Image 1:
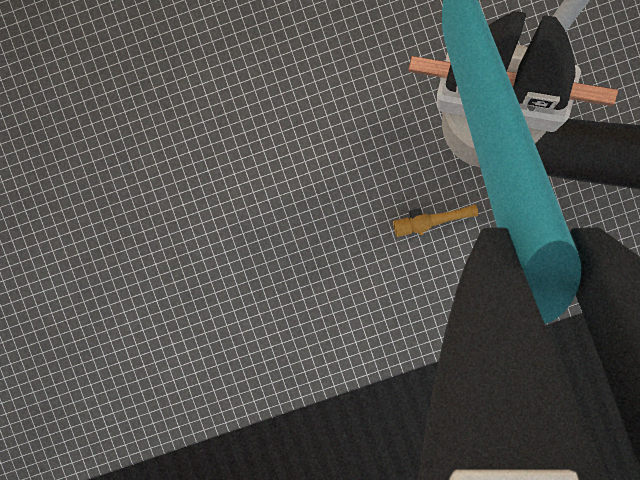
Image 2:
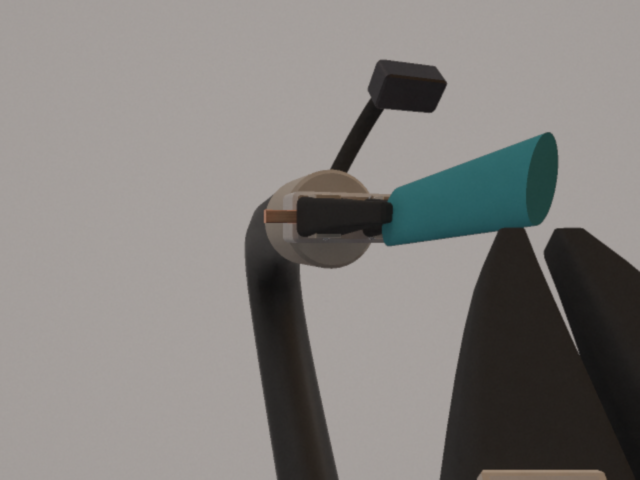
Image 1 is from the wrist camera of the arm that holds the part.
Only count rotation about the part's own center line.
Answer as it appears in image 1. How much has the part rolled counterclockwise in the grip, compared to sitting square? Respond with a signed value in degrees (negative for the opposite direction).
15
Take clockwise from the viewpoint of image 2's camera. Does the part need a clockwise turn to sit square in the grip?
no
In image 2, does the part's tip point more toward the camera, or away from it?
toward
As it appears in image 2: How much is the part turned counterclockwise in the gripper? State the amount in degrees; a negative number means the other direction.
-15
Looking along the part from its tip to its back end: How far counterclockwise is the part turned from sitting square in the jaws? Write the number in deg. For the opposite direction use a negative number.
-15
